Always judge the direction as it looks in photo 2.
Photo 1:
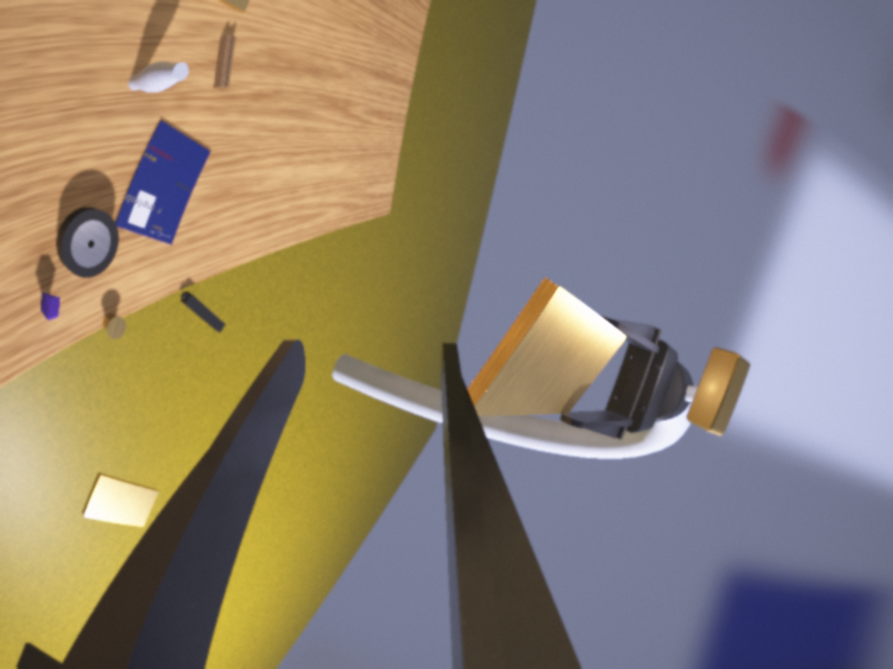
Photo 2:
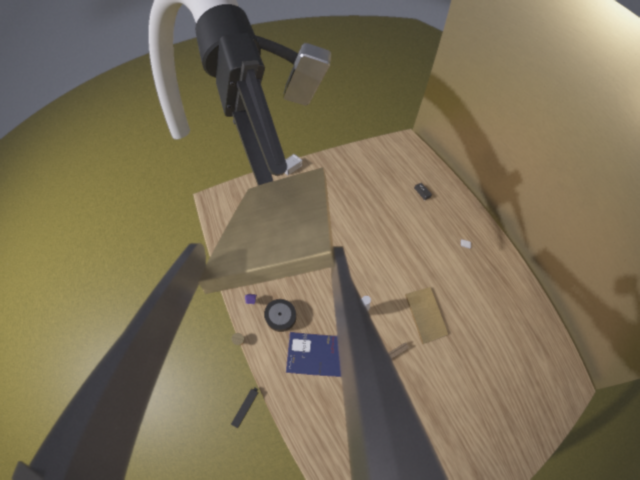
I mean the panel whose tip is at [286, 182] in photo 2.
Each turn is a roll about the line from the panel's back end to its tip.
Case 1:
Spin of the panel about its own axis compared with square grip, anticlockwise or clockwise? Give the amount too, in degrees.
anticlockwise, 17.9°
